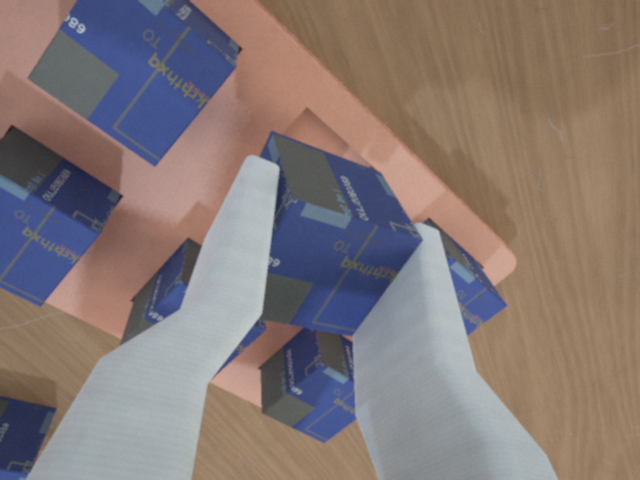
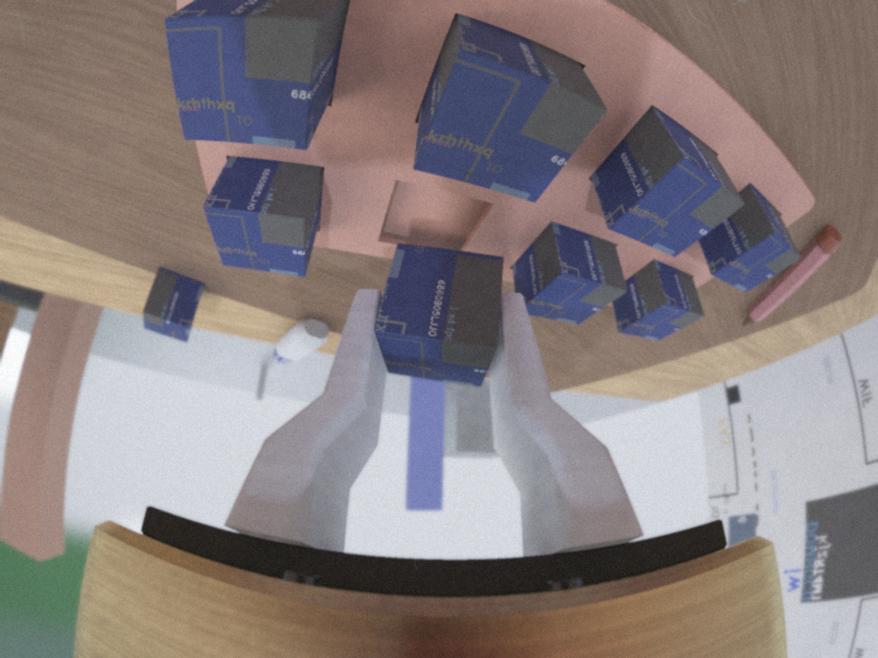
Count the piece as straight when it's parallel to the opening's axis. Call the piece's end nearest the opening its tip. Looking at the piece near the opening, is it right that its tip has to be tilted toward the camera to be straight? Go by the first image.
No
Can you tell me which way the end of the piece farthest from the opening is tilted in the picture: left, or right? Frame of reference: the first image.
Right
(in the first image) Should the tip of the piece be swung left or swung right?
It should be swung right.
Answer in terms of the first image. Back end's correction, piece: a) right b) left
b
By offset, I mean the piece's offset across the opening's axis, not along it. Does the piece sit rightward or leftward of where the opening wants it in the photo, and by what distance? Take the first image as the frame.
Leftward, 3 mm
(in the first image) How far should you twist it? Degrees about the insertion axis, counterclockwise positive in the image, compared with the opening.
-17
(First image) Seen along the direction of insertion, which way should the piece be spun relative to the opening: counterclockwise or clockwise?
It should be spun clockwise.
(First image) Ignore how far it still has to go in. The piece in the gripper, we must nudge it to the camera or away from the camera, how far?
Away from the camera, 4 mm.
